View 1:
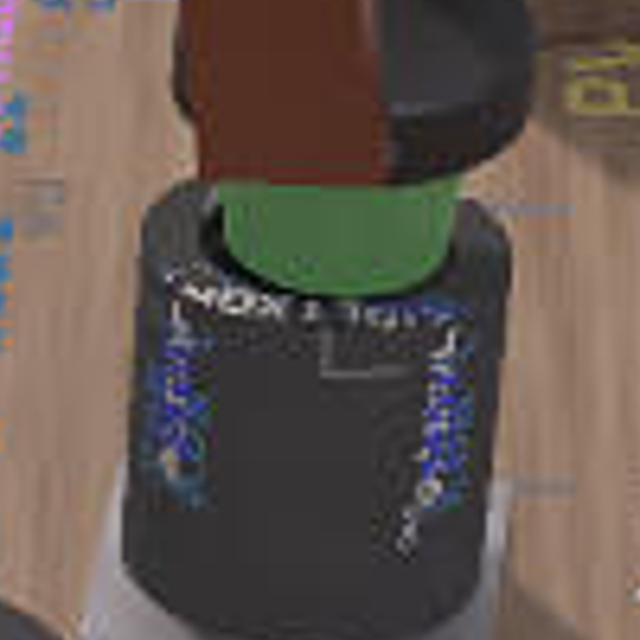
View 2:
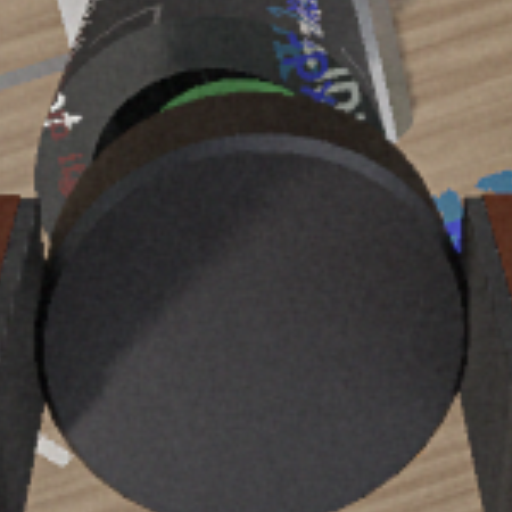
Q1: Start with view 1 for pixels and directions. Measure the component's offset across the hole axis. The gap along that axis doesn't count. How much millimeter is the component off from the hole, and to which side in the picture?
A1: 0.9 mm to the right
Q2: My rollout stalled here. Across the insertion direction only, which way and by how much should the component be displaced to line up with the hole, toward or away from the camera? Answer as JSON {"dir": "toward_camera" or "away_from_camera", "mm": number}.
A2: {"dir": "away_from_camera", "mm": 3.0}
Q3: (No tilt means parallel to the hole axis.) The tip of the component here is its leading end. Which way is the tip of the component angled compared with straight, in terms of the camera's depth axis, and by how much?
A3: Away from the camera, 4°
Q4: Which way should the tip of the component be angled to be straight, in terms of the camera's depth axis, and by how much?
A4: Toward the camera, 4°
